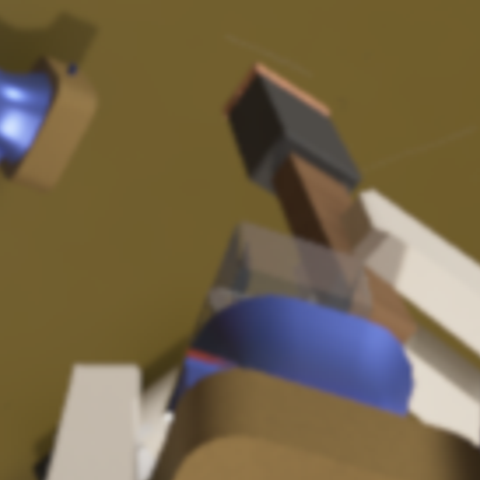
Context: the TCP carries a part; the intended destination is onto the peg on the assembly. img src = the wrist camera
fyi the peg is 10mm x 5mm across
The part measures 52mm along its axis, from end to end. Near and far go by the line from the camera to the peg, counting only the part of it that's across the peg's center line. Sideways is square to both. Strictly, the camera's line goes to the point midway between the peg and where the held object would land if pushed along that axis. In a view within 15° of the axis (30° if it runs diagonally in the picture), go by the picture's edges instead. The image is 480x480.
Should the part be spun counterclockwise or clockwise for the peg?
Clockwise

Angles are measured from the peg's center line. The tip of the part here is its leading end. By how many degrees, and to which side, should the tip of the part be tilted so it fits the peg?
6° to the left

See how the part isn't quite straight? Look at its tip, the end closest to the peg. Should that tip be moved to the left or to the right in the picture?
Left

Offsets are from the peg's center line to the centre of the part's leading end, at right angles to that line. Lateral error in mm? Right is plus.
-6.9 mm

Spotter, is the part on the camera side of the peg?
Yes

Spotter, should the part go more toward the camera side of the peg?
No
